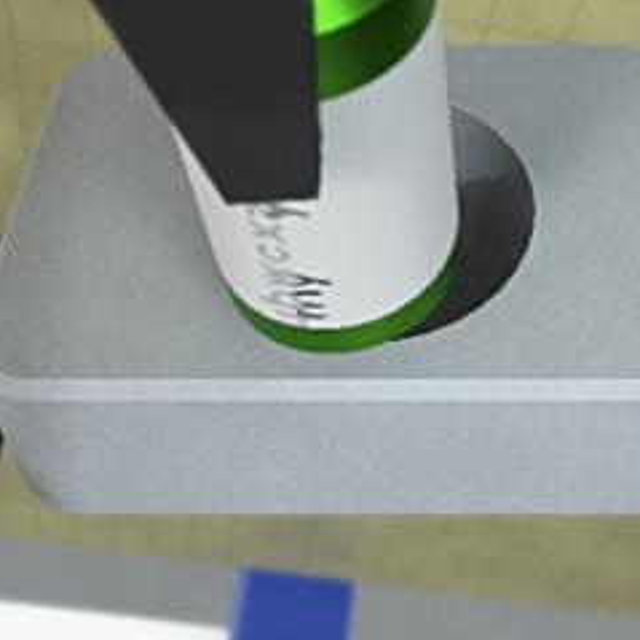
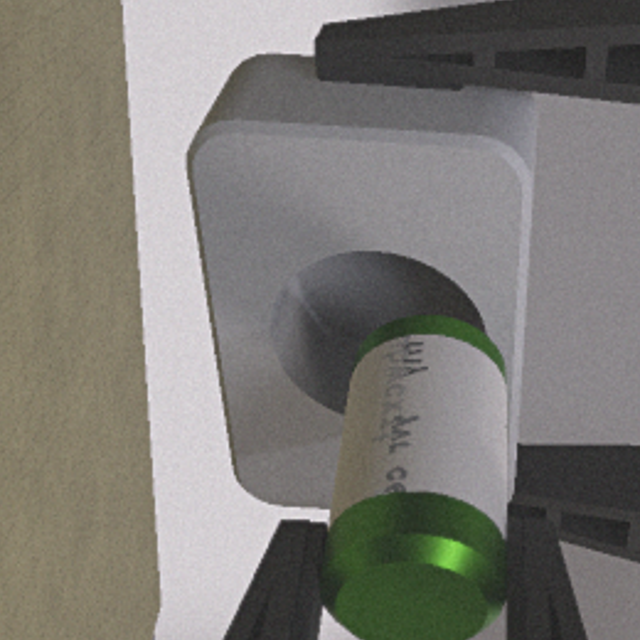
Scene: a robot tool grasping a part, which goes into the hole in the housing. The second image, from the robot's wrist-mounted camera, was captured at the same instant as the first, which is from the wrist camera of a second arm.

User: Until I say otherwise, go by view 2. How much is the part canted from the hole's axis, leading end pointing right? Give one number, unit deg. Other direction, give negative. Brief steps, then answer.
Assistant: Leading end at (430, 363)
30 mm back along its center line: (417, 537)
If it were straight, that would be at (402, 529)
The difference has a component of 16.9 px right
At about 8.77 px/mm, that's 16.9 / 8.77 = 1.9 mm
Its back end leans asin(1.9 / 30) = 4° that way, so its leading end points left
So: -4

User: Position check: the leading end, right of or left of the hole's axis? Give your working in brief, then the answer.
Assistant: Leading end at (430, 363), hole at (379, 342)
Gap along the axis ≈ 1.0 mm
Pushed straight in, it lands at (431, 359)
Its miss has a component of 54.4 px right
Scale that way ≈ 7.45 px/mm
Offset = 54.4 / 7.45 = 7.3 mm
So: right

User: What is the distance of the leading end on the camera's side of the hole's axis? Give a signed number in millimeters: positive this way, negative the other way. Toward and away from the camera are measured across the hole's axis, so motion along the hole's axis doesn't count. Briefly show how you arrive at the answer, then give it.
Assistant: View 2: leading end at (430, 363), hole at (379, 342)
View 1: leading end at (344, 261), hole at (376, 206)
Let g be the gap along the axis, d the offset away from view 2's camera, and s the offset to the right in view 2
s ≈ 7.3 mm
In view 2 it looks 1.3 mm out along the axis: 0.63 g + 0.78 d - 0.03 s = 1.3
In view 1 it looks -3.1 mm across the axis (right is positive): -0.96 d - 0.28 s = -3.1
Solving: g = 1.0 mm, d = 1.1 mm
So: -1.1

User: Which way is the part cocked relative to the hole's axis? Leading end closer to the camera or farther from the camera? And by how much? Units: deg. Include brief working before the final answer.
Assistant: If it were straight, the part would be seen about 40° from end-on
It's seen about 42° from end-on
Its back end leans 42 - 40 = 2° farther from the camera, so its leading end points closer to the camera
So: 2° closer
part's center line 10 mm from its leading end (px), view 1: (330, 191)
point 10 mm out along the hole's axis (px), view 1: (370, 131)
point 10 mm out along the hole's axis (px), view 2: (368, 390)
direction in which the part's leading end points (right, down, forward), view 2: [-0.01, -0.65, 0.76]
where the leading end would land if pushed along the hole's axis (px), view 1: (345, 268)

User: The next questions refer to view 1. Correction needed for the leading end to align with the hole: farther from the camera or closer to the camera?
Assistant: farther
